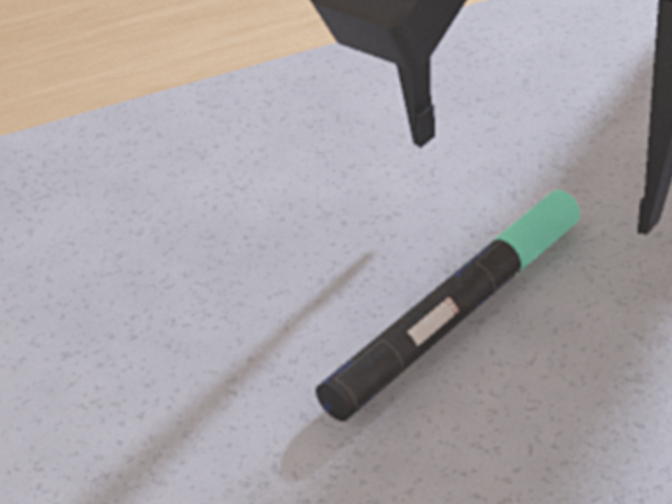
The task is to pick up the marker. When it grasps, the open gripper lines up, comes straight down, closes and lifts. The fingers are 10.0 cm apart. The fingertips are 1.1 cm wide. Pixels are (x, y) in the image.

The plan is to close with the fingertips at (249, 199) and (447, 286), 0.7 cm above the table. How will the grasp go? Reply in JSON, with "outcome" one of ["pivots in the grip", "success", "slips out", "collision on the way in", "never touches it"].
{"outcome": "collision on the way in"}
